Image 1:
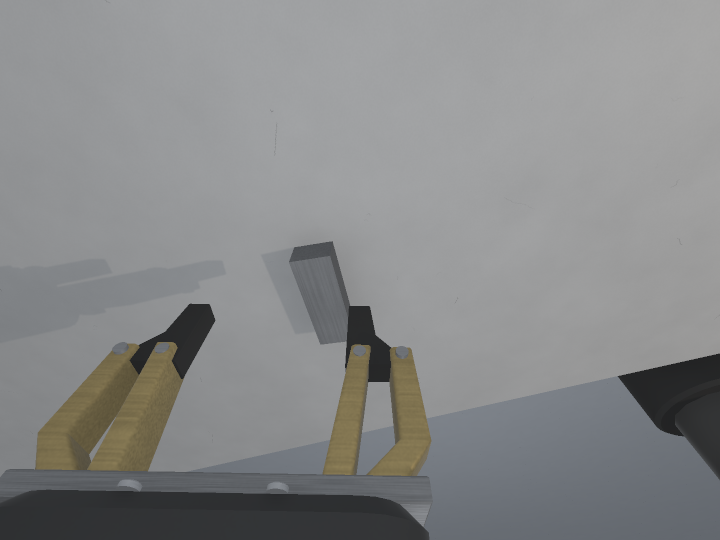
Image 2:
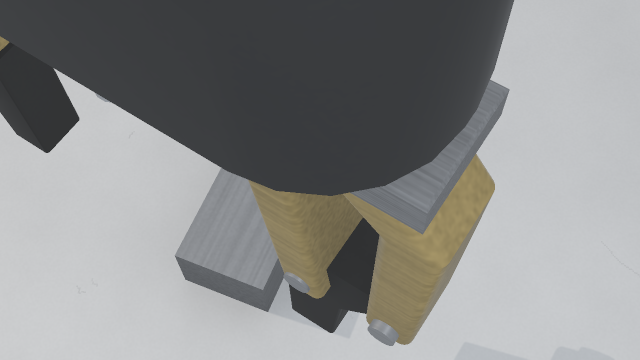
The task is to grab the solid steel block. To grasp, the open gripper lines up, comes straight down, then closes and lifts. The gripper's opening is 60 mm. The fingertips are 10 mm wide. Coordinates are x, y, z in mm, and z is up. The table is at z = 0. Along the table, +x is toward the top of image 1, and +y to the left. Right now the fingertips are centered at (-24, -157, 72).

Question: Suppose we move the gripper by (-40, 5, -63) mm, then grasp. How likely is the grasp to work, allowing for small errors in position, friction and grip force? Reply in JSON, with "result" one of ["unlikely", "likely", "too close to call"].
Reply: {"result": "too close to call"}
